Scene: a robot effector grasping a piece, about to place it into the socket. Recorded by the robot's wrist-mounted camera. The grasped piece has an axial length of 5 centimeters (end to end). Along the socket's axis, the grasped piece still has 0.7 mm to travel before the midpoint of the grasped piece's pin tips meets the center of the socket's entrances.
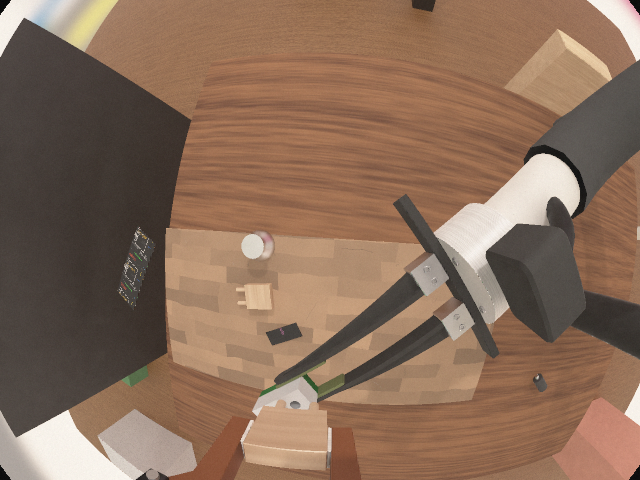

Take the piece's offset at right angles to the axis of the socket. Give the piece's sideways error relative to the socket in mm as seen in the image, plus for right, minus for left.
+7.3 mm
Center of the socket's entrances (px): (282, 410)
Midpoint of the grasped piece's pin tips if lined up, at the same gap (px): (282, 411)

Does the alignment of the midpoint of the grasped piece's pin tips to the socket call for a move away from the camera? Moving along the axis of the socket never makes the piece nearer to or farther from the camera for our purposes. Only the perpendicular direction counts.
Yes

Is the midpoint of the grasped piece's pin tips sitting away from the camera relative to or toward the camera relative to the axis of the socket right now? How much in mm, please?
Toward, 8.4 mm

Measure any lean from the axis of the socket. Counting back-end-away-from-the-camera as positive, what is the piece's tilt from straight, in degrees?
-9 degrees

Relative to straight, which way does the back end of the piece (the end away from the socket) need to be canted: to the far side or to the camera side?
Far side

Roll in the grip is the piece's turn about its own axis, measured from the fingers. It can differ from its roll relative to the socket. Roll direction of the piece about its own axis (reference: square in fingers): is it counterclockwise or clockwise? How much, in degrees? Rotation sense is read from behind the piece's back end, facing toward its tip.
0°
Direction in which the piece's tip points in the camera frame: [0.02, 0.18, 0.98]
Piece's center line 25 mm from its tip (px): (292, 427)

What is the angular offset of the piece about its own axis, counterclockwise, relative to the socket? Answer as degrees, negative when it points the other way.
-37

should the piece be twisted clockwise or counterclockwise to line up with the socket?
counterclockwise
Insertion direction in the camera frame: [0.05, 0.03, 1.00]

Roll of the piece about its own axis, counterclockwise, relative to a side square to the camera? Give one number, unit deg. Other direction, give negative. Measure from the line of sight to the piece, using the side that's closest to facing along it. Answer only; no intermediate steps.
11
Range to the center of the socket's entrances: 15.3 cm
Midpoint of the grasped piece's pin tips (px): (297, 404)
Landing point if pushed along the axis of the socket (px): (298, 403)
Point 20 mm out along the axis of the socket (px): (276, 432)
